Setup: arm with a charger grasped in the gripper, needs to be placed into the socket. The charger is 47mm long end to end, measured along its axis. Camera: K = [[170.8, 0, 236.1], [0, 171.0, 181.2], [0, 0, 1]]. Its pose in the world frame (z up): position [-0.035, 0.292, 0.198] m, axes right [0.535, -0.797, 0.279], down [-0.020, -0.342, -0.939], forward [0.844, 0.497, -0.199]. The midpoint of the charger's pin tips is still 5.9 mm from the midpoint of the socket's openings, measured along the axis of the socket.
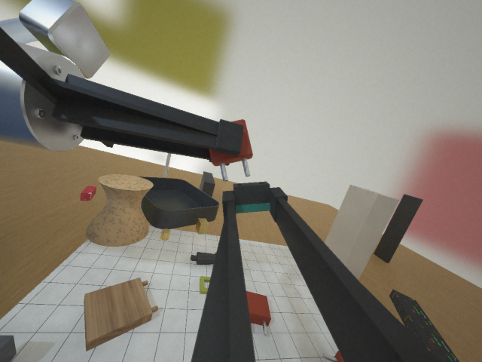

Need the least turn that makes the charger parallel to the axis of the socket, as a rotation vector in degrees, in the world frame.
[17, -8, 6]
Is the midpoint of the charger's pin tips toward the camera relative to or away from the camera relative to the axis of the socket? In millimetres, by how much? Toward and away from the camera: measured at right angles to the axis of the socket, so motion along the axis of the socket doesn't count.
Hard to tell from this view: probably between 8.0 mm toward and 9.0 mm away. A closer look or another angle would help.
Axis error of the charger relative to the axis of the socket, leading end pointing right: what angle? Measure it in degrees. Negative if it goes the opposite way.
9
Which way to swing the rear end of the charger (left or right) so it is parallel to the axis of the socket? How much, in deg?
right, 9°
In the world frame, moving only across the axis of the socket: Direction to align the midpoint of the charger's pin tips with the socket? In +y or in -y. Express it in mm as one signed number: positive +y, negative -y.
-6.8
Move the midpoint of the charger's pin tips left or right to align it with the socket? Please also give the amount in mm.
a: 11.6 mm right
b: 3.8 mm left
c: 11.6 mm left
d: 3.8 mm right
a
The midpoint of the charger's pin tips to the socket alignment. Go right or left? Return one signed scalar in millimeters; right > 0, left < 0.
11.6
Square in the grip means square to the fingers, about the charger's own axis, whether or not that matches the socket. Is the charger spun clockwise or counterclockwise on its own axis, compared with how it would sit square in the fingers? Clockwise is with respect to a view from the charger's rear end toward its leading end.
clockwise
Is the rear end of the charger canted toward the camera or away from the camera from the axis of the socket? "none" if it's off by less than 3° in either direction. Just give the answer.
away
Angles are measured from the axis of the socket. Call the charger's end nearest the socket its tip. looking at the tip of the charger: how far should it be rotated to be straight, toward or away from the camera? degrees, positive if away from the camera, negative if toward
+17°
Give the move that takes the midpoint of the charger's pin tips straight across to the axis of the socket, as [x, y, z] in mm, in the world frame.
[9.8, -6.8, 3.9]
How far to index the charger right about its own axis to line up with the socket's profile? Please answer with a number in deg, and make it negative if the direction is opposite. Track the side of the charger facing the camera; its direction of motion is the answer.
3
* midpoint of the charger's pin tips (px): [236, 178]
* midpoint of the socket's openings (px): [250, 183]
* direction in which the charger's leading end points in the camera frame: [0.21, 0.97, -0.11]
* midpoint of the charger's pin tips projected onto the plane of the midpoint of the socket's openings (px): [237, 185]
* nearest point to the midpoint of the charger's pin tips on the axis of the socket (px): [250, 177]
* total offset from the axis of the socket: 12.5 mm
